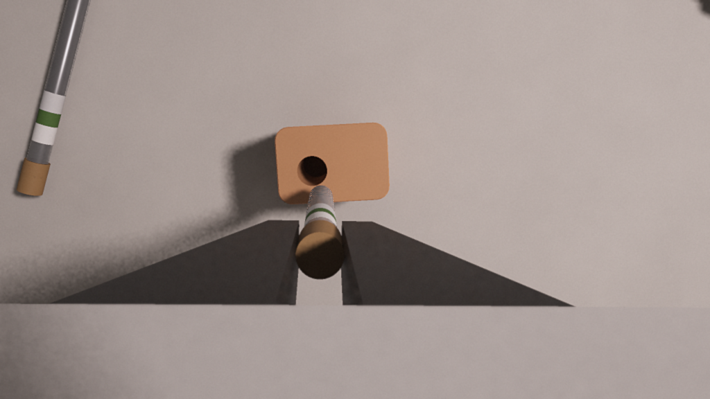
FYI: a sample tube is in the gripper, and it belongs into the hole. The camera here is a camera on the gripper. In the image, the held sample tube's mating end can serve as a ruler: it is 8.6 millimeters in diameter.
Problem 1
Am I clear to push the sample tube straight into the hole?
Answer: Not yet. Move the sample tube 3.6 mm left and 8.6 mm toward the top of the picture. Then slide it straight in.
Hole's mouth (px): (312, 171)
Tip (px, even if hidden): (321, 196)
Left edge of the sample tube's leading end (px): (310, 196)
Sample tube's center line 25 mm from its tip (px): (320, 207)
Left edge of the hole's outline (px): (297, 171)
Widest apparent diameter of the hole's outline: 30 px
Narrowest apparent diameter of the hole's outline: 30 px
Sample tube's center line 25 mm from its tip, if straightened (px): (318, 205)
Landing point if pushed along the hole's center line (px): (321, 193)
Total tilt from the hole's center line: 2°
